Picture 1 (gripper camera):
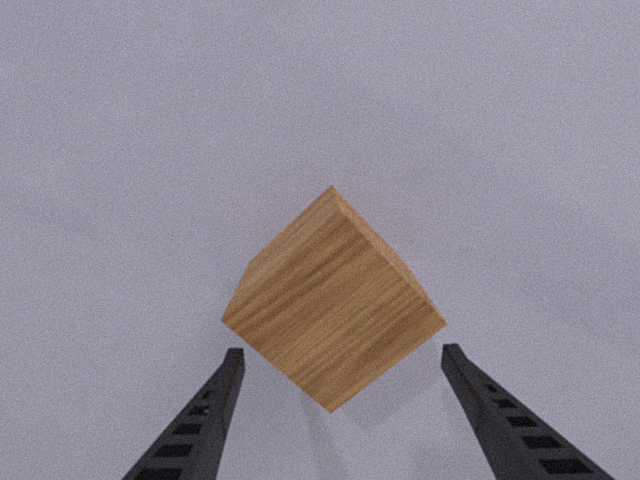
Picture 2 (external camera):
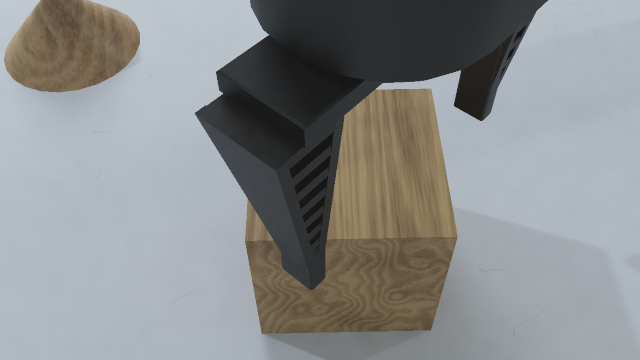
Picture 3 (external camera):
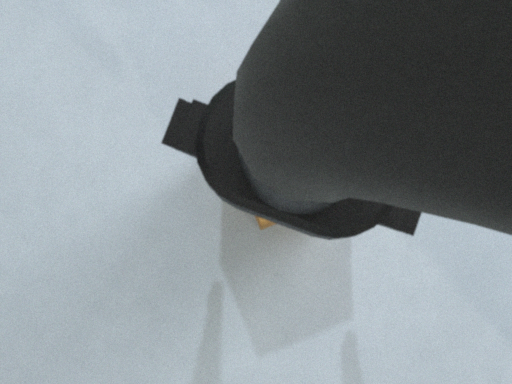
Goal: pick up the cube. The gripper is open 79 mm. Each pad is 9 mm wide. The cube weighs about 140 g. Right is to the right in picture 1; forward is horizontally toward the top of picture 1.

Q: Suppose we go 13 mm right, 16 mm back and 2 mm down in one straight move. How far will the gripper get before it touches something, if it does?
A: All the way
